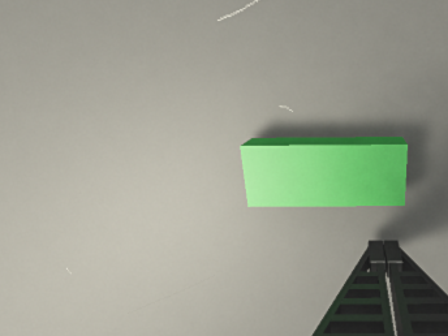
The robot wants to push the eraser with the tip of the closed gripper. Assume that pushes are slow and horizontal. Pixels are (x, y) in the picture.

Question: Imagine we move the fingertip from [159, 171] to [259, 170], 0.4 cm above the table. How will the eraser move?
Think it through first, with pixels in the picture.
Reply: In the picture, it goes mostly right.
The center of mass is at [326, 171].
The push's line passes through the center of mass.
Pushing right, through the center of mass, slides it with almost no turn.
Answer: It slides along with almost no turn.
